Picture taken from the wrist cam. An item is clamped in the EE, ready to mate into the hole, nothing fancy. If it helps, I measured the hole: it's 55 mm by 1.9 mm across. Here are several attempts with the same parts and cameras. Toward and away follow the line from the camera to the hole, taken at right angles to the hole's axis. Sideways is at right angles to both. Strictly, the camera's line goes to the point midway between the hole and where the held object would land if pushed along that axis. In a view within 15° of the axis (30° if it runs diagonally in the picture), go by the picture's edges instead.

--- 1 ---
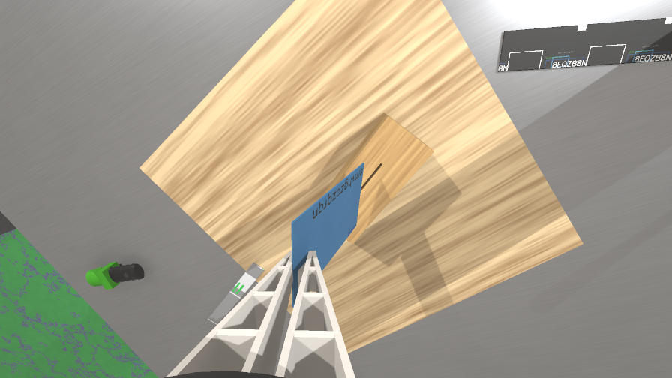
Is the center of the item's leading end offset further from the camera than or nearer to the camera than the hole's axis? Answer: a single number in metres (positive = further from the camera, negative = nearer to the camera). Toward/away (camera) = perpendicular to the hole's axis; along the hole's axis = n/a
0.000
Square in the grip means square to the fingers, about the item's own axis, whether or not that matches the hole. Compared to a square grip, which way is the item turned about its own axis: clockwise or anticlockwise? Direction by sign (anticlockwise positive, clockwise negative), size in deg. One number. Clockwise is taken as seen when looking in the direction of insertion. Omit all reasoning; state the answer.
-4
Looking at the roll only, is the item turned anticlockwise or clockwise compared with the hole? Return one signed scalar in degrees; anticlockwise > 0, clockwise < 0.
29
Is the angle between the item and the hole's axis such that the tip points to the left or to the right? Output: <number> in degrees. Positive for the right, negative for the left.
21

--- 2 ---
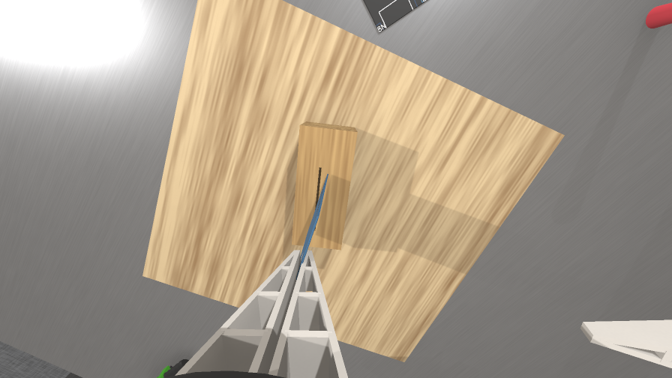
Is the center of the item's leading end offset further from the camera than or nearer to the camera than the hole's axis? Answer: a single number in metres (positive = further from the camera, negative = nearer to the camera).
0.003
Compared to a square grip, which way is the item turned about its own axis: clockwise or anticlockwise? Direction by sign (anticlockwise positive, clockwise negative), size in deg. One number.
-18
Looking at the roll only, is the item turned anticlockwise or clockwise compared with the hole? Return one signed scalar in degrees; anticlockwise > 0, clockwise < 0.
-12
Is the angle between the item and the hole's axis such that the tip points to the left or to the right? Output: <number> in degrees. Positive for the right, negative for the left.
1

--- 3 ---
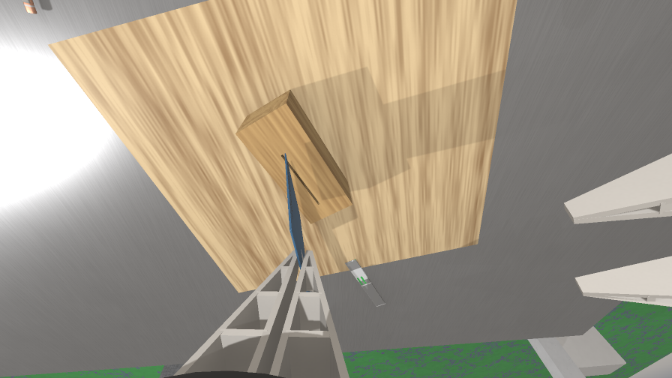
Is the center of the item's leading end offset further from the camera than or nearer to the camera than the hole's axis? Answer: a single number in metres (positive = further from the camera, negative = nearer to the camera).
-0.002
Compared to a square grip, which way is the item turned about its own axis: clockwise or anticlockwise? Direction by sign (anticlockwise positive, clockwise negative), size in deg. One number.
7
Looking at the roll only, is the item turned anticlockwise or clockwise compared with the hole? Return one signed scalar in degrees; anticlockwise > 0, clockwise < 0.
-23
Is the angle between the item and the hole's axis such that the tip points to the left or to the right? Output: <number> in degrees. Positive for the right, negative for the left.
-6

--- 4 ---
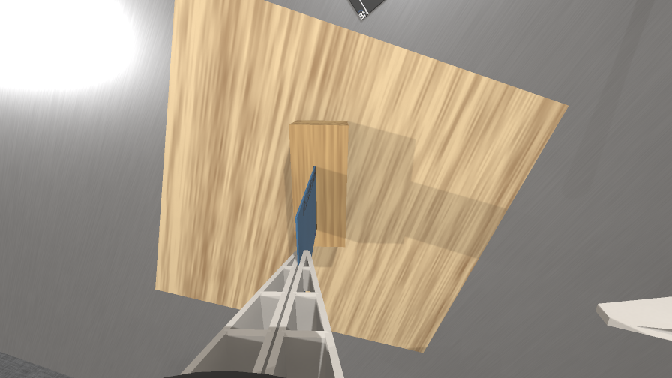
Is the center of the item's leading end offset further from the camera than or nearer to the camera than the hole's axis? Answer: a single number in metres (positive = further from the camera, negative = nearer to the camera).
0.000
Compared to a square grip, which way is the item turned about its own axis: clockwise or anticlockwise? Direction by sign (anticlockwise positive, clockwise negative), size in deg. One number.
0
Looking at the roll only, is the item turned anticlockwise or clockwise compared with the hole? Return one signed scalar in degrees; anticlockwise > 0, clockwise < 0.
0
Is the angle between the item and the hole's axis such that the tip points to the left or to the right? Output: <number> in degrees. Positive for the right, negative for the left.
0

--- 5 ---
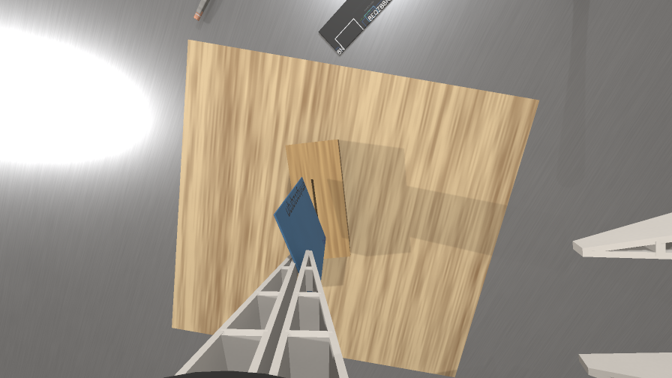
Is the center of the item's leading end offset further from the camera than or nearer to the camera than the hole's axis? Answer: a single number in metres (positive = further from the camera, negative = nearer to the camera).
-0.005
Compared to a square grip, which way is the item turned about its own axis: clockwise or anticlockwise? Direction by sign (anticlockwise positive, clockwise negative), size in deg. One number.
20
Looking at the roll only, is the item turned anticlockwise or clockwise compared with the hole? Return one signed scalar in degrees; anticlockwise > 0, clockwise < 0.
13
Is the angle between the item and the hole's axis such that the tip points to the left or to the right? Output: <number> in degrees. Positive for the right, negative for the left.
-3

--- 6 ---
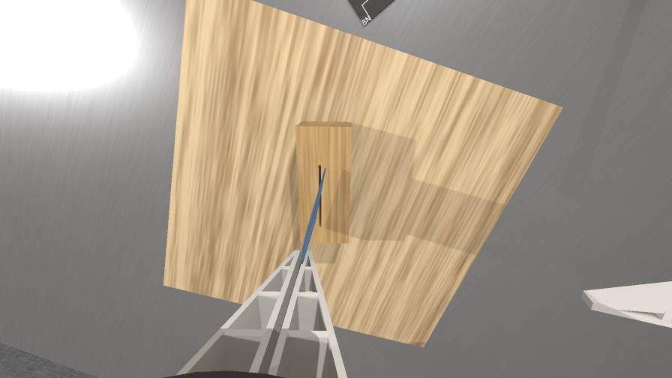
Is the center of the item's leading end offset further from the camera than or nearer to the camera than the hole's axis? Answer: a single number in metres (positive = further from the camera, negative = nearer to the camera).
-0.001
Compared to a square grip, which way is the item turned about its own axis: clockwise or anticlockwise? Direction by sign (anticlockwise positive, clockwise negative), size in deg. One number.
-16
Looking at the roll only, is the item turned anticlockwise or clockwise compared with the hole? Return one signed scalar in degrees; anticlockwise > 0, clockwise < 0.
-16
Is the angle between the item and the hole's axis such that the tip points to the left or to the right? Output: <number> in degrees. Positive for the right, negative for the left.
0

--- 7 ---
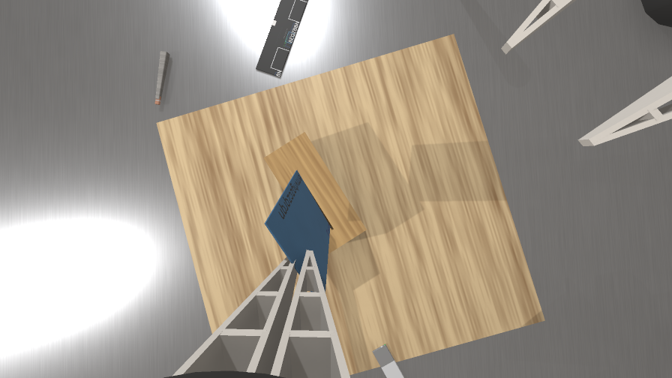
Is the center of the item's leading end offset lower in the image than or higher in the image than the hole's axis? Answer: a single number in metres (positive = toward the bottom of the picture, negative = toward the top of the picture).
-0.003
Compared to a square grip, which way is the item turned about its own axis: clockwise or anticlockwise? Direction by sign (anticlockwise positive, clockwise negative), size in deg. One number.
28
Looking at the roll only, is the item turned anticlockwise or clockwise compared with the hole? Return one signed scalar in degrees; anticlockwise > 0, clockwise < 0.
-6
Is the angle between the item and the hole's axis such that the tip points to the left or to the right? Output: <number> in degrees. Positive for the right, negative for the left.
-1

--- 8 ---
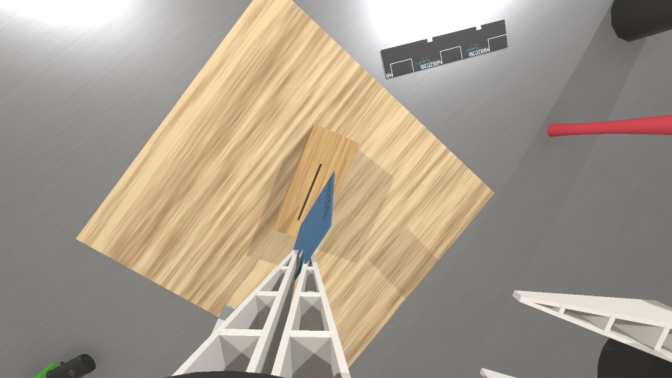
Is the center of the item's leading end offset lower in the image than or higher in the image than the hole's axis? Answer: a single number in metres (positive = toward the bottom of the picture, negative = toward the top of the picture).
0.000
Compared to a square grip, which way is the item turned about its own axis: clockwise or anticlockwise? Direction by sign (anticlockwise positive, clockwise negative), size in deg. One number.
-30
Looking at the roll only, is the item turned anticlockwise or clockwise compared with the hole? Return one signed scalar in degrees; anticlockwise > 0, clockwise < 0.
-7
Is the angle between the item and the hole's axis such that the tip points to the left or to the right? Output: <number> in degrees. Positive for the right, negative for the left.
9
